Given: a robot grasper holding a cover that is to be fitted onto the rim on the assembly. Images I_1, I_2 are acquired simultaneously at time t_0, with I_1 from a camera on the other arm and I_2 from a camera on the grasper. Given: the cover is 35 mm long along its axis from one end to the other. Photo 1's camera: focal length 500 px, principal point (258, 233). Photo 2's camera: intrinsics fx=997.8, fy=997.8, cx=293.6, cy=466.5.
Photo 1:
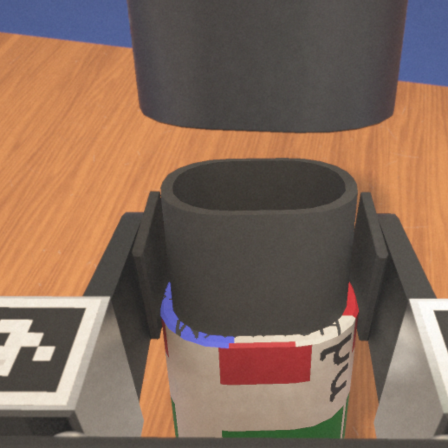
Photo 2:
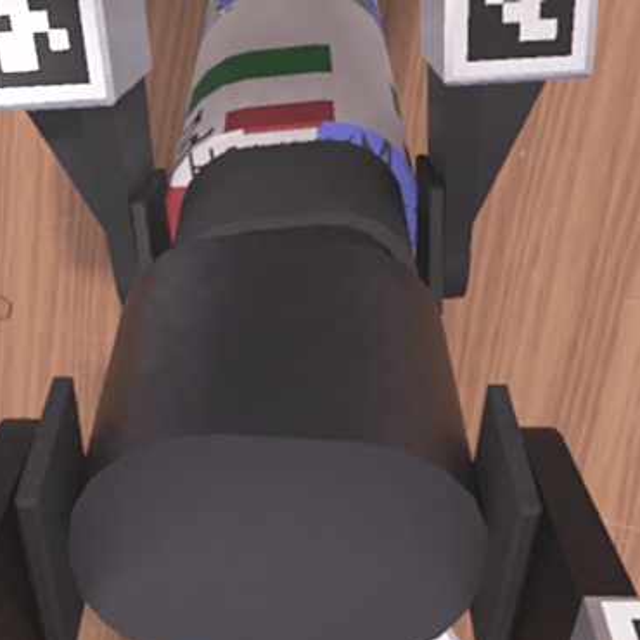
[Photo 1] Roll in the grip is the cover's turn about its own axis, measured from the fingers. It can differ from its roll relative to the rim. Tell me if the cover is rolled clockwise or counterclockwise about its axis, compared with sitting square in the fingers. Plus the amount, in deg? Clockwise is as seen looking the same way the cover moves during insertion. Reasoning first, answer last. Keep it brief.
Across its leading end, its midline runs from (147, 100) to (393, 107)
Square in the fingers, that would run from (145, 102) to (392, 106)
So it's rolled about 3° clockwise
Answer: Clockwise, 3 deg
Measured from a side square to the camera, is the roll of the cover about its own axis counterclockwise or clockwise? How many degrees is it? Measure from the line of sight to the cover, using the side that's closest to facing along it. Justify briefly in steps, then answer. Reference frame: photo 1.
Across its leading end, its midline runs from (147, 100) to (393, 107)
Square to the camera, that would run from (143, 104) to (391, 104)
So it's rolled about 7° clockwise
Answer: Clockwise, 7 deg
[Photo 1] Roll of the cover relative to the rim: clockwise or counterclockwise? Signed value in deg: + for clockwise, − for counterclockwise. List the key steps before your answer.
Across its leading end, its midline runs from (147, 100) to (393, 107)
Matched to the rim, that would run from (142, 105) to (389, 102)
So it's rolled about 10° clockwise
Answer: 10
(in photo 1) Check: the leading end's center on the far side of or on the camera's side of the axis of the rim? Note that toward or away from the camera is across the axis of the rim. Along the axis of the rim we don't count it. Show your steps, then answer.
Photo 1: leading end at (266, 104), rim at (258, 182)
Photo 2: leading end at (281, 349), rim at (292, 303)
Let g be the gap along the axis, d the offset away from photo 1's camera, and s the offset to the right in photo 1
s ≈ 1.2 mm
In photo 1 it looks 11.9 mm out along the axis: 0.92 g + 0.38 d = 11.9
In photo 2 it looks 5.4 mm out along the axis: 0.51 g + 0.86 d + 0.05 s = 5.4
Solving: g = 13.7 mm, d = -1.9 mm
Answer: Camera's side
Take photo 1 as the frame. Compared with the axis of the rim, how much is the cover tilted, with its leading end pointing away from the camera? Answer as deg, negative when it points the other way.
0
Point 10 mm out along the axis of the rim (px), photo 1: (258, 124)
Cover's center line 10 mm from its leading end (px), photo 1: (267, 33)
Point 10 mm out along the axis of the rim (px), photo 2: (292, 346)
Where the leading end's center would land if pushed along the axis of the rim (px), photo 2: (282, 290)
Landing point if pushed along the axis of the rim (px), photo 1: (266, 187)
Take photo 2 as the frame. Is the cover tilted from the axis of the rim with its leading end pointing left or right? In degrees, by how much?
0 deg
